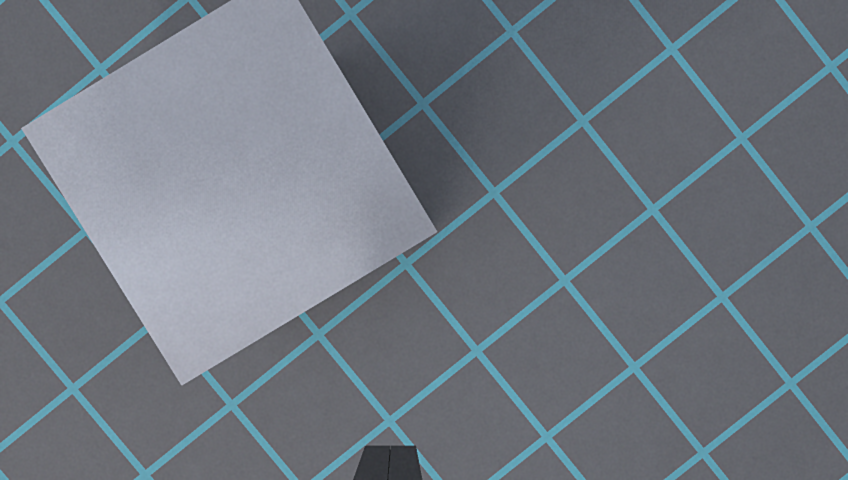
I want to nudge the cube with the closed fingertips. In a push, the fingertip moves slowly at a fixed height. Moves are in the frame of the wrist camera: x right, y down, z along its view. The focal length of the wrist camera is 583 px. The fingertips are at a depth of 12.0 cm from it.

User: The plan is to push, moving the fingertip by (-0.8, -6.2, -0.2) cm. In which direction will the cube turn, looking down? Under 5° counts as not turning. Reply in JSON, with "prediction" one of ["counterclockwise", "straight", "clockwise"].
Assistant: {"prediction": "counterclockwise"}

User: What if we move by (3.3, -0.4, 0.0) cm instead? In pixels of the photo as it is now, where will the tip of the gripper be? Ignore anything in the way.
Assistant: (551, 446)

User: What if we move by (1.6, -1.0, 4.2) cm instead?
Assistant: (457, 369)
